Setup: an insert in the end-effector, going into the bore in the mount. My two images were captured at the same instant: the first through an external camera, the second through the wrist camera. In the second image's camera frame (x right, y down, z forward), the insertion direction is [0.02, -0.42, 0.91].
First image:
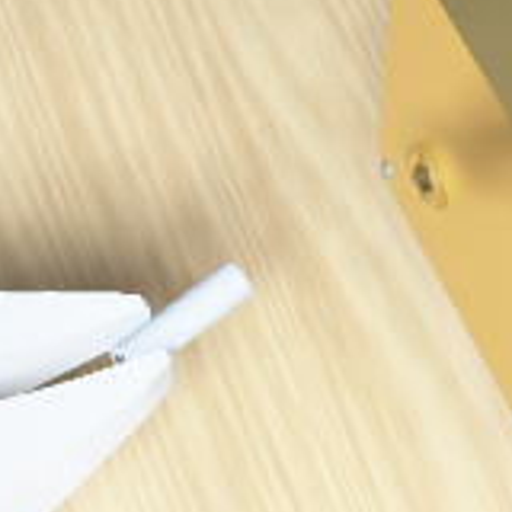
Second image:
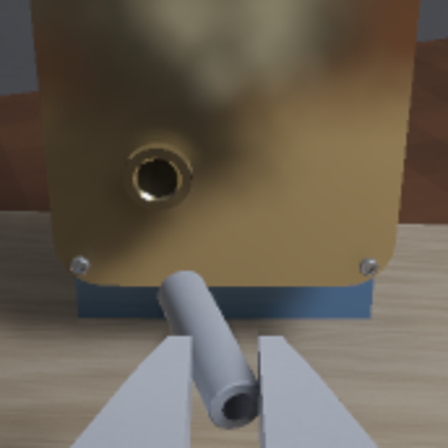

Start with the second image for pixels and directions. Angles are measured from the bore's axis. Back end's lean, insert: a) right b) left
a
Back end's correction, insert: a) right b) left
b
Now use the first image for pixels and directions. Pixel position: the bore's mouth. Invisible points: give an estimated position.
(421, 179)
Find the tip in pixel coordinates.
(237, 279)
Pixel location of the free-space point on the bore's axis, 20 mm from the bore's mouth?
(328, 212)
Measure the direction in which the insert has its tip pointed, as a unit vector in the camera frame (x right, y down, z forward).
[0.72, -0.49, 0.49]
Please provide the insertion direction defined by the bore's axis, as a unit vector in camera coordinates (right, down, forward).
[0.90, -0.29, 0.34]
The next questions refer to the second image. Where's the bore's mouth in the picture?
(157, 179)
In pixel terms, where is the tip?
(181, 291)
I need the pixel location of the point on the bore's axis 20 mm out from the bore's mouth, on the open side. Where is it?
(149, 227)
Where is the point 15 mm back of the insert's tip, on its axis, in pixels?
(209, 348)
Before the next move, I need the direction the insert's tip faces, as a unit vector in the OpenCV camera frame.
[-0.30, -0.41, 0.86]
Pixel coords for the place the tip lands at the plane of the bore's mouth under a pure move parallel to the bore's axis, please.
(191, 177)
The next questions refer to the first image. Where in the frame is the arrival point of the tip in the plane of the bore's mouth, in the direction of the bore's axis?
(436, 205)
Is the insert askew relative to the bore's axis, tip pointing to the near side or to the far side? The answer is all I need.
far side
